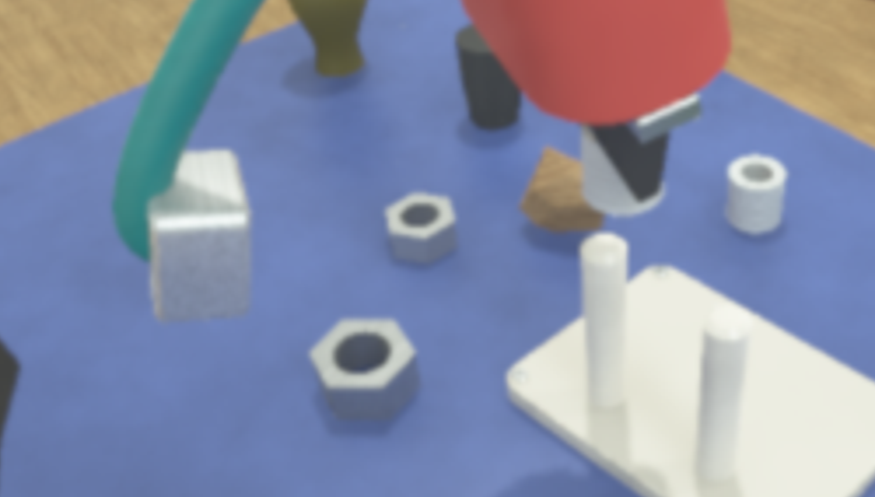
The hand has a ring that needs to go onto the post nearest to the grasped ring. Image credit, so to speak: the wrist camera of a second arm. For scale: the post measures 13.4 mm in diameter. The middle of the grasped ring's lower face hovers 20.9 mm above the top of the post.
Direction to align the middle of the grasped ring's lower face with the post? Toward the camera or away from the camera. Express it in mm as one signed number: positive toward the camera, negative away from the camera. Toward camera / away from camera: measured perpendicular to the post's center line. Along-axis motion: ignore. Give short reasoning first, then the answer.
Leading end at [623, 190], post at [603, 244]
Gap along the axis ≈ 20.9 mm
Pushed straight on, it lands at [623, 247]
Its miss has a component of 3.9 px toward the camera
Scale that way ≈ 2.21 px/mm
Offset = 3.9 / 2.21 = 1.8 mm
Answer: -1.8

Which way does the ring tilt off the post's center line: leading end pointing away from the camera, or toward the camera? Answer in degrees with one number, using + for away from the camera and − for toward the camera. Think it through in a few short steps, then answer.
If it were straight, the ring would be seen about 53° from end-on
It's seen about 53° from end-on
Its rear end leans 53 - 53 = 0°
Answer: 0

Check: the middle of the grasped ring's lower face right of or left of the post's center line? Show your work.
Leading end at [623, 190], post at [603, 244]
Gap along the axis ≈ 20.9 mm
Pushed straight on, it lands at [623, 247]
Its miss has a component of 19.3 px right
Scale that way ≈ 3.44 px/mm
Offset = 19.3 / 3.44 = 5.6 mm
Answer: right

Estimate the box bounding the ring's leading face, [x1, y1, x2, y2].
[582, 167, 663, 215]

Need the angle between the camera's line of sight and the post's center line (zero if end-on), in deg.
50°

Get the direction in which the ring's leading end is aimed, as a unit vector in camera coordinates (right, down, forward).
[0.03, 0.83, 0.56]
